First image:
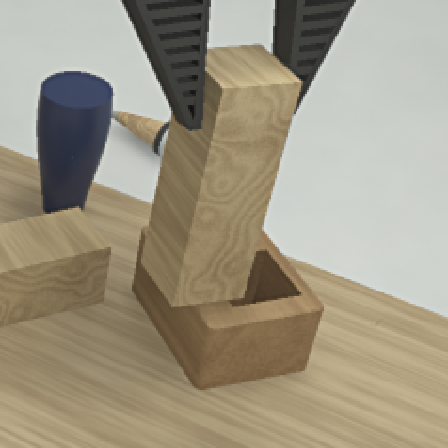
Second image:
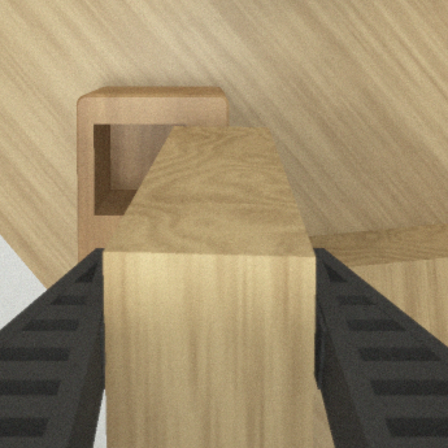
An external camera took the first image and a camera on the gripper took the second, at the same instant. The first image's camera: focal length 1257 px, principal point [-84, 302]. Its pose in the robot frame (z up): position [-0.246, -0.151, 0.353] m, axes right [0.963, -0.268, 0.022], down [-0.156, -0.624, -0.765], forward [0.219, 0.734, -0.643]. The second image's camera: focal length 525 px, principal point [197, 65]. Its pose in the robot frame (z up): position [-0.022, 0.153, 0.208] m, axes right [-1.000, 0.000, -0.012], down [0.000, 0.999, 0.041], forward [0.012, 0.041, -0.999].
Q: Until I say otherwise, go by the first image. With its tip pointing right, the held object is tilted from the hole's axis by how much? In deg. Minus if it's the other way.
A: -1.3
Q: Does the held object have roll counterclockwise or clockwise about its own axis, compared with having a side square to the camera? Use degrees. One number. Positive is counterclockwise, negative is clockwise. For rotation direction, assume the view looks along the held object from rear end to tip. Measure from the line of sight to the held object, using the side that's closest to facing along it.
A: +33.1
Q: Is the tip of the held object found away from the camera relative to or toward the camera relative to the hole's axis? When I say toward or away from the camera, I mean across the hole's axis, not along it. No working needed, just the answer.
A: toward
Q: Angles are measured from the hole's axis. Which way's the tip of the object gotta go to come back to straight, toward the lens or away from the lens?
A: Away
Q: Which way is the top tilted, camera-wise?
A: Away from the camera.
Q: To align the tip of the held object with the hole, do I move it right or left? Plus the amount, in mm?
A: right, 22.4 mm
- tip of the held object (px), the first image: [191, 279]
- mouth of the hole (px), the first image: [249, 277]
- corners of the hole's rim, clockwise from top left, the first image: [198, 260], [266, 249], [302, 295], [232, 307]
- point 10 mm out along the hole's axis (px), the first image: [254, 258]
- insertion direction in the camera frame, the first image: [-0.02, 0.77, 0.64]
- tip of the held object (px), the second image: [221, 173]
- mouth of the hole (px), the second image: [140, 169]
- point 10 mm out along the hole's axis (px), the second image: [136, 177]
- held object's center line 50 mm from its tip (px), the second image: [216, 233]
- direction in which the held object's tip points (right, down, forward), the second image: [0.06, -0.08, 0.99]
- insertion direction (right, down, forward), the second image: [0.01, -0.04, 1.00]
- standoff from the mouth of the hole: 4.0 mm
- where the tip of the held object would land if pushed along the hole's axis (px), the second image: [220, 170]
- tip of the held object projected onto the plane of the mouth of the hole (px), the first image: [189, 287]
